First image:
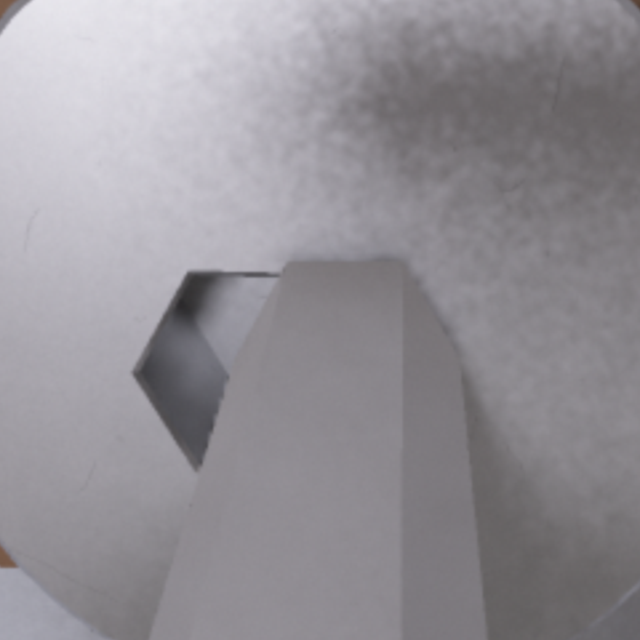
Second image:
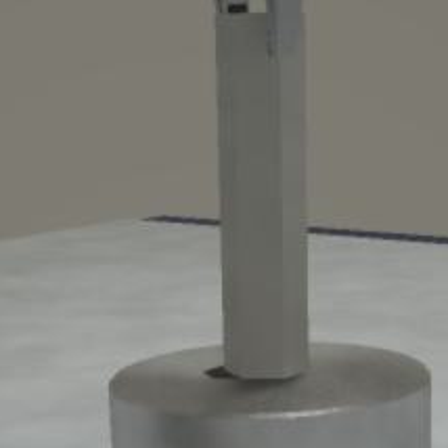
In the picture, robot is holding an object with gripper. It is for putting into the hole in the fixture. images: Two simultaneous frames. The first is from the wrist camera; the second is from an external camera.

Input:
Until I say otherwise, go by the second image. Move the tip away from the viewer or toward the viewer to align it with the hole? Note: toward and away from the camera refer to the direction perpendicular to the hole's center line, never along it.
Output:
Away
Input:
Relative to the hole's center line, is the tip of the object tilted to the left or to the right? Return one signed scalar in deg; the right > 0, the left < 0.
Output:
-1
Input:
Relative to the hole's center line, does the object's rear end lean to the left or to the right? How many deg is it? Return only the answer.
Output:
Right, 1 deg
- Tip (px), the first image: (347, 358)
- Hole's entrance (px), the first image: (252, 376)
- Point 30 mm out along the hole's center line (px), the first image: (230, 457)
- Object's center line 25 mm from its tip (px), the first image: (340, 421)
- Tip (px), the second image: (266, 369)
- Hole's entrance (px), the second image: (243, 369)
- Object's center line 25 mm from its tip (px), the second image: (264, 296)
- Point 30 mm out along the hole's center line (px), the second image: (240, 282)
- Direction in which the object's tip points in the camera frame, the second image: [0.03, 0.96, 0.26]
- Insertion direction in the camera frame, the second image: [0.04, 0.96, 0.26]
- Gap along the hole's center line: 2.0 mm
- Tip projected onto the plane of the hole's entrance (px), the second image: (266, 375)
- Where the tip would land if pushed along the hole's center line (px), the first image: (347, 354)
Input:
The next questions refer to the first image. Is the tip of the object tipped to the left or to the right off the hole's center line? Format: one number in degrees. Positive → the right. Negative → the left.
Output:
0
